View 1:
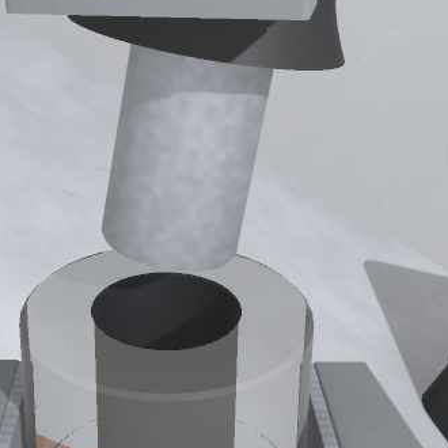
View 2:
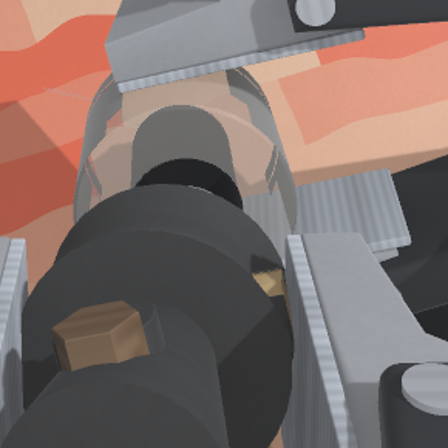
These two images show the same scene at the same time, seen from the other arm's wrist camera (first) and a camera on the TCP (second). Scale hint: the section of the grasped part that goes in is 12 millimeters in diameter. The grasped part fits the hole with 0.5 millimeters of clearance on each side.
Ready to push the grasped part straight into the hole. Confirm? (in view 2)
Not yet. Tilt the grasped part's rear end 7° to the right and 8° away from the viewer, pivoting on its tip. Then push it straight in.
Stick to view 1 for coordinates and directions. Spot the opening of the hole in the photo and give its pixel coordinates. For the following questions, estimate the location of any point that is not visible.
[166, 308]
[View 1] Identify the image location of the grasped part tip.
[168, 243]
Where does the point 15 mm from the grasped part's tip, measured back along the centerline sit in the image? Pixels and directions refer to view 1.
[198, 77]
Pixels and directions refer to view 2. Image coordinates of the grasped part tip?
[187, 237]
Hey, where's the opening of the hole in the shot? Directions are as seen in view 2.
[185, 212]
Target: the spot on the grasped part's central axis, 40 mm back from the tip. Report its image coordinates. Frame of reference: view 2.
[136, 418]
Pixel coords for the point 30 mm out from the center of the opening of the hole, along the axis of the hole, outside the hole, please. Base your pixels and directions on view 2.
[196, 361]
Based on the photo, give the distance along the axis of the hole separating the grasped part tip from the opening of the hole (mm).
7 mm
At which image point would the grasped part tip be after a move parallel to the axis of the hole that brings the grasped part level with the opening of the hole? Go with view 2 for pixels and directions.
[185, 211]
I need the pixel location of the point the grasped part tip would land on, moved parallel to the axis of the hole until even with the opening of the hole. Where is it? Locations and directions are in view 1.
[167, 308]
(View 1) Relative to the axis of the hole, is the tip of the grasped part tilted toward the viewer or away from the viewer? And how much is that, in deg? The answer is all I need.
Toward, 5°
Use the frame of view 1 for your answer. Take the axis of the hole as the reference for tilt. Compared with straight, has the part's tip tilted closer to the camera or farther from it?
Closer to the camera.
